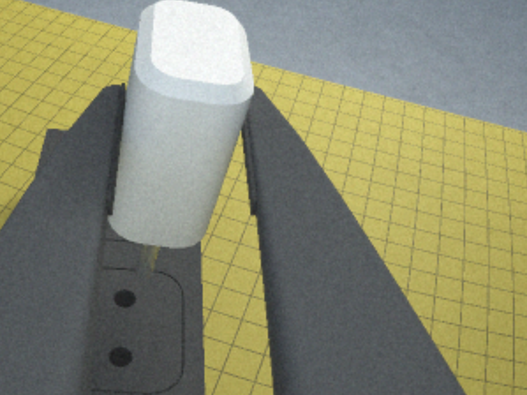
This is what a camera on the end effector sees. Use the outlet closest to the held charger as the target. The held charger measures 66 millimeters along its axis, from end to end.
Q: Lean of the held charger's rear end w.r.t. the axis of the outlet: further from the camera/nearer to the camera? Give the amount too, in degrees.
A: Nearer, 1°
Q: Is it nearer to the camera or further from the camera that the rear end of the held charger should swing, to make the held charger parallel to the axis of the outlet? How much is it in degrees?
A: Further, 1°
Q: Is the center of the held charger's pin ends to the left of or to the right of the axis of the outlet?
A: Right
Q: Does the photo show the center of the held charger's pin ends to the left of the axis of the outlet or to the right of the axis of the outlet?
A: Right
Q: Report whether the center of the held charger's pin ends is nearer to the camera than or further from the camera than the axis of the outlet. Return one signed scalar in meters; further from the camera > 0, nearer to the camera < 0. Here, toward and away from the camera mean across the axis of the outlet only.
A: 0.015
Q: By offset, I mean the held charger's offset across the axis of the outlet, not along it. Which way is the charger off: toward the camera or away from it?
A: Away from the camera, 15 mm.
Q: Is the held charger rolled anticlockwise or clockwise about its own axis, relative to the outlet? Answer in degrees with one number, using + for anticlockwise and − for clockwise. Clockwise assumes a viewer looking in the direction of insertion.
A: 0
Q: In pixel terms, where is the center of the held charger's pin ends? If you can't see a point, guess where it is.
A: [144, 245]
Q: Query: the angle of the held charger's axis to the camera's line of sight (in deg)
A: 40°
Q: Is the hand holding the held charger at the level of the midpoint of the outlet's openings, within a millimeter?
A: No
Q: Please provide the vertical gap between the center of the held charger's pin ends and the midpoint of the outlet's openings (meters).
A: 0.017 m
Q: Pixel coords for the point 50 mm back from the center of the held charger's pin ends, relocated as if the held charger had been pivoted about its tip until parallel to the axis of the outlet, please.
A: [154, 94]
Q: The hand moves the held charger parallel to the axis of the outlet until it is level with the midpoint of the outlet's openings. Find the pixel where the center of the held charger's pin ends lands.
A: [142, 282]
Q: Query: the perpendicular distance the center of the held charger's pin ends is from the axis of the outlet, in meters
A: 0.016 m
